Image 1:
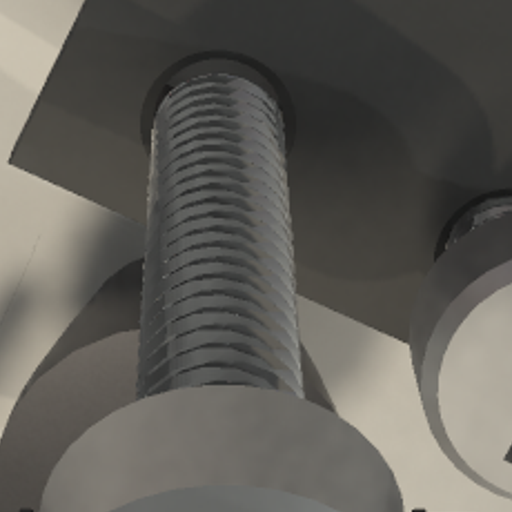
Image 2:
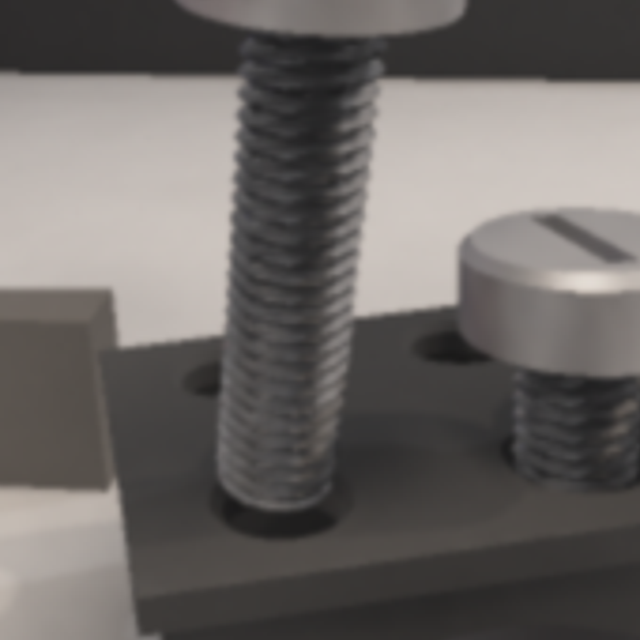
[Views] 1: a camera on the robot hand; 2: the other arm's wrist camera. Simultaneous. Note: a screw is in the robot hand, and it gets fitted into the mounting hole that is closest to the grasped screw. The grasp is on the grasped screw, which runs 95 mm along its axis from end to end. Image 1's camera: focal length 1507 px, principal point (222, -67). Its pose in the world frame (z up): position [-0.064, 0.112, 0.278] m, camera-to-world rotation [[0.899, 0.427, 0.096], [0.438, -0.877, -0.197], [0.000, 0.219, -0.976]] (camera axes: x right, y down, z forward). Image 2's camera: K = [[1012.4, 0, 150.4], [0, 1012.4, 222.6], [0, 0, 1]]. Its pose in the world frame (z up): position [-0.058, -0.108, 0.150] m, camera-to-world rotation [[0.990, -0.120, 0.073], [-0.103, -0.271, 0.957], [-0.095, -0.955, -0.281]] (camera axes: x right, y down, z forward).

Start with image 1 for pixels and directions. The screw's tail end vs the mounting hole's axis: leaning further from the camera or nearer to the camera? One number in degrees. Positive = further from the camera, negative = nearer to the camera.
+11
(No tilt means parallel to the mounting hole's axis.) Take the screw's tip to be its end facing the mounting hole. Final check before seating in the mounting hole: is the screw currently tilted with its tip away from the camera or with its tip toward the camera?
It is tilted with its tip 11° toward the camera.
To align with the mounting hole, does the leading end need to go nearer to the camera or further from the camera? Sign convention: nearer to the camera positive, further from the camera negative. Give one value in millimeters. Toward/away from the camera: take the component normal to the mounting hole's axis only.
-1.3
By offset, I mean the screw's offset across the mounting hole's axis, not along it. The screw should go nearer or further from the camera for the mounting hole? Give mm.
Further, 1.3 mm.
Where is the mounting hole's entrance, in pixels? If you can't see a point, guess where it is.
(218, 125)
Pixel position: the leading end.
(217, 126)
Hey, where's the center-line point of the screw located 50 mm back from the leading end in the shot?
(220, 340)
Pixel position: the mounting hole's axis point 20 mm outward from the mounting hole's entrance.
(217, 173)
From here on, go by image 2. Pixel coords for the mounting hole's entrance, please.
(281, 497)
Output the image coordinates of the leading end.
(274, 474)
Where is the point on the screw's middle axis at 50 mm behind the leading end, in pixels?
(298, 202)
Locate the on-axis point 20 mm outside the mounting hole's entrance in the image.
(273, 389)
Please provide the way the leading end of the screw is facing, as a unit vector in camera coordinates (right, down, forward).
[-0.02, 0.90, 0.43]
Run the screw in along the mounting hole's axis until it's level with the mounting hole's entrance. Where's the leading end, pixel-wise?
(276, 494)
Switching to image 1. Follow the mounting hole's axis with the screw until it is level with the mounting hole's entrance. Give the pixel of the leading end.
(217, 117)
